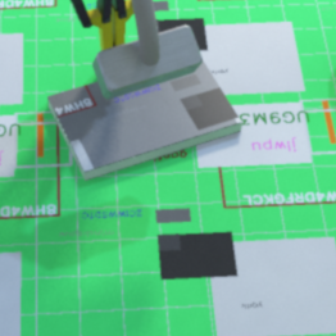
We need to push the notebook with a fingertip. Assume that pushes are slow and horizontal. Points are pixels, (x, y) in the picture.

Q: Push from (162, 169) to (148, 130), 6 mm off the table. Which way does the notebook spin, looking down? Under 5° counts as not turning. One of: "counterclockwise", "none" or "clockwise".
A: none
